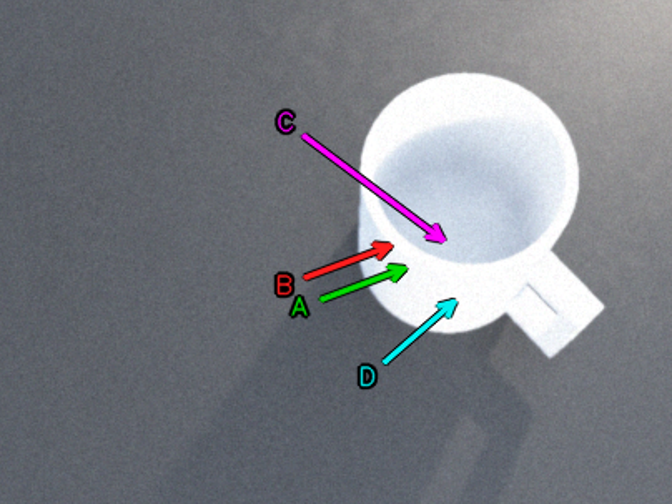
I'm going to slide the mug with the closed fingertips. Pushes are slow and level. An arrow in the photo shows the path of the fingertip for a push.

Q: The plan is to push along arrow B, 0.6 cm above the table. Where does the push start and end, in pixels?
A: From (305, 277) to (389, 246)

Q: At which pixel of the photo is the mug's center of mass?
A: (465, 230)

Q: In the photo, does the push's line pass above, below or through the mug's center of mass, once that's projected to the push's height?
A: Above it

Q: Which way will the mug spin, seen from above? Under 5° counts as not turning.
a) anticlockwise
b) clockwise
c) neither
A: b
